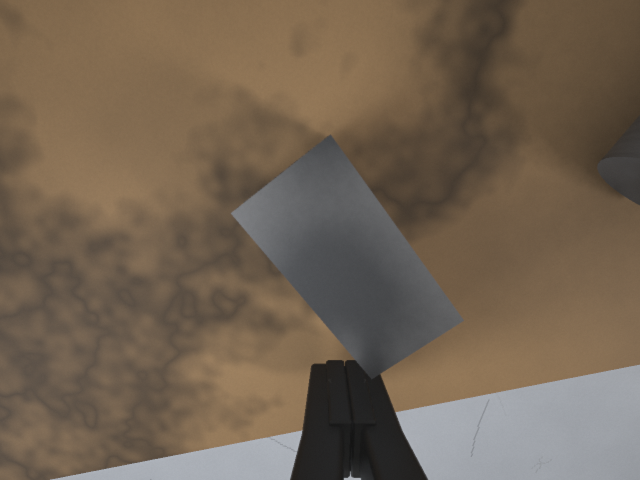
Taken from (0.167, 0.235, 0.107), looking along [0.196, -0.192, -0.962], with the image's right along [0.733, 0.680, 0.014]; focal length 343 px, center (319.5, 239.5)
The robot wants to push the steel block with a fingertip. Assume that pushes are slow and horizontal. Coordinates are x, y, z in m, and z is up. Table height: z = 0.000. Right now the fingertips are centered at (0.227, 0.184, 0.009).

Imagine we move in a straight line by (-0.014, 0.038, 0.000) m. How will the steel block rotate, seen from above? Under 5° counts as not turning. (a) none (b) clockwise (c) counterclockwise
c
